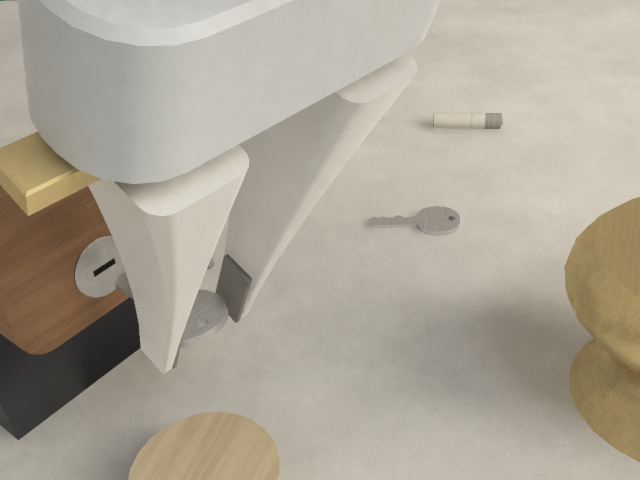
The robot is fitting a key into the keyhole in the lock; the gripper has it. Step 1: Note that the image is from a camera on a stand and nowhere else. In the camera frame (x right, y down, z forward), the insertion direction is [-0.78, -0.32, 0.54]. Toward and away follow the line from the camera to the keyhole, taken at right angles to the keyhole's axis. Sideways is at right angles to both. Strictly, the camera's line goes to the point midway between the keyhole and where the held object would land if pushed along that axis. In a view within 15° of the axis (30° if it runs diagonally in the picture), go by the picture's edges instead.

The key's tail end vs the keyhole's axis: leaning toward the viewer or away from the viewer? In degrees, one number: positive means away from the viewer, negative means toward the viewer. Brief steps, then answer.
If it were straight, the key would be seen about 45° from end-on
It's seen about 40° from end-on
Its tail end leans 45 - 40 = 5° toward the viewer, so its tip points away from the viewer
Answer: -5
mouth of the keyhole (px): (104, 267)
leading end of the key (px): (121, 276)
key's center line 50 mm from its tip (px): (212, 331)
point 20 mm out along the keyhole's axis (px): (140, 287)
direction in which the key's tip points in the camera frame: [-0.72, -0.30, 0.62]
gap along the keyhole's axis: 9.5 mm
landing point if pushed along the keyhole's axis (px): (104, 267)
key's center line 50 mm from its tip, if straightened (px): (222, 333)
